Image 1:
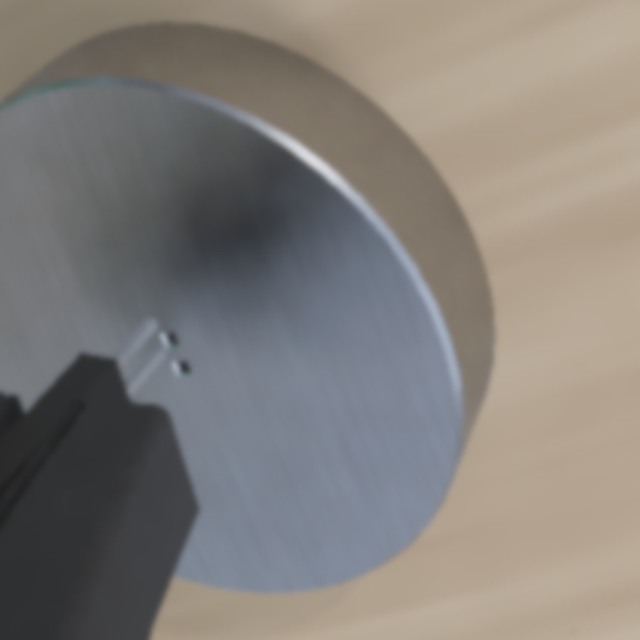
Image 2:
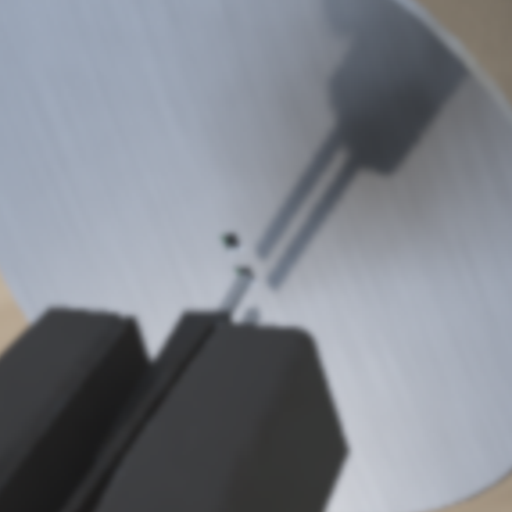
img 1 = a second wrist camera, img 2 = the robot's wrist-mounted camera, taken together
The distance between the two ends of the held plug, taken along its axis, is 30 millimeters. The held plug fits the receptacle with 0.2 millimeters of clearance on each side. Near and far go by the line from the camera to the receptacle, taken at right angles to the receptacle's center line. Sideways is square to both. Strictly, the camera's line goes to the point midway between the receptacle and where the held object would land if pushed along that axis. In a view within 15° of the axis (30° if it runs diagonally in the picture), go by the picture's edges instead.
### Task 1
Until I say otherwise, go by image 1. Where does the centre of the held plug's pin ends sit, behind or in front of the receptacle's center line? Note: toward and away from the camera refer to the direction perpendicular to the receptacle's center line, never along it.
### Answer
in front
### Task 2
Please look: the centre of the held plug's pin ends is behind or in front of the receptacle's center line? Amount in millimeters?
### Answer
in front, 1 mm
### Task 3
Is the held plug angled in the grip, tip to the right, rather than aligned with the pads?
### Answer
yes
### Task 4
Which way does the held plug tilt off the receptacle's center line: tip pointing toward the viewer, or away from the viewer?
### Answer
toward
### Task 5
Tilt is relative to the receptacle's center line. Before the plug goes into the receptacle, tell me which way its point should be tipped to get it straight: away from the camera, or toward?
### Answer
Away
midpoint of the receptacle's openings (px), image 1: (176, 354)
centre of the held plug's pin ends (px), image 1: (156, 336)
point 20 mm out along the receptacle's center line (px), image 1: (94, 472)
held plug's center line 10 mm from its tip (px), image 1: (104, 395)
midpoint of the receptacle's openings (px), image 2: (238, 259)
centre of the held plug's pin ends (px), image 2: (249, 295)
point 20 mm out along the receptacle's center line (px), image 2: (135, 393)
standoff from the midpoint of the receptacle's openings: 1 mm
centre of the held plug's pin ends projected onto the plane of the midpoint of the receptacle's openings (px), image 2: (255, 287)
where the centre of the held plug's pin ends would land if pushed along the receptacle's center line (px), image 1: (161, 330)
